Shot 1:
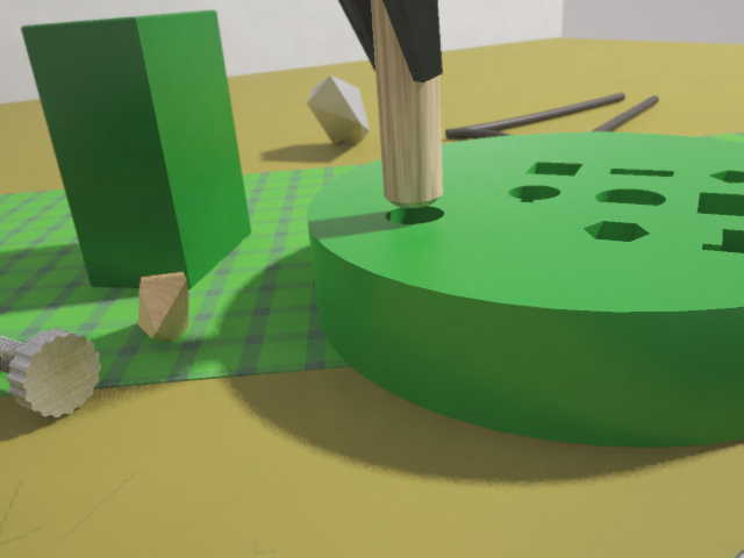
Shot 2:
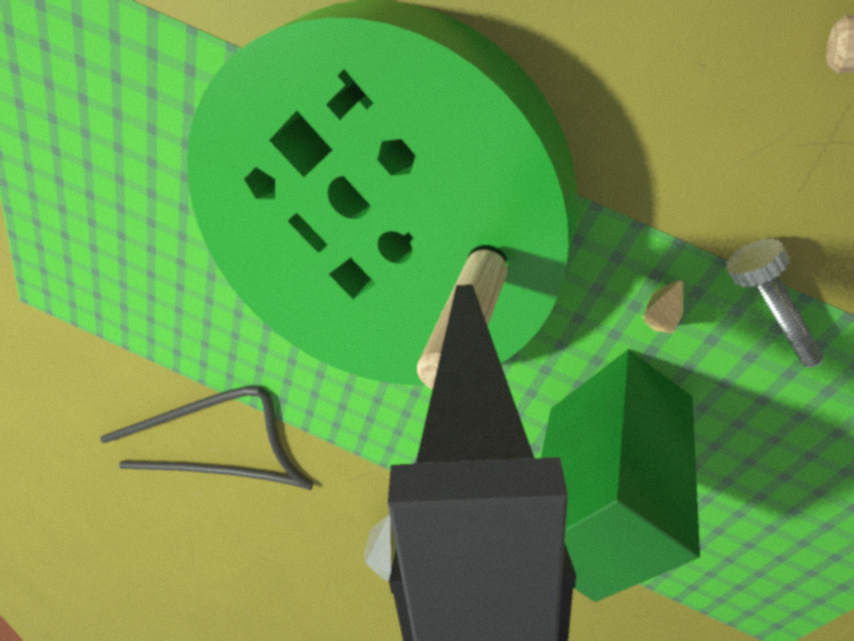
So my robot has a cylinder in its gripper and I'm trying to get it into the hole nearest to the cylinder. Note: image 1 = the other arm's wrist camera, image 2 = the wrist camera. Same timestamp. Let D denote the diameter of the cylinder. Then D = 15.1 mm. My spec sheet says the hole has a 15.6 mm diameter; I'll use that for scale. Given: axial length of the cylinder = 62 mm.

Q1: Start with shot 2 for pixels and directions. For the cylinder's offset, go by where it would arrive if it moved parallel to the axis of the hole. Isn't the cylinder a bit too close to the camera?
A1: Yes
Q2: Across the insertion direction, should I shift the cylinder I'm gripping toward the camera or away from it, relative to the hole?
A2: I should shift it away from the camera.
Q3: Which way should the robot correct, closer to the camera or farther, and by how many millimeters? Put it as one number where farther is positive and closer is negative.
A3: +2 mm
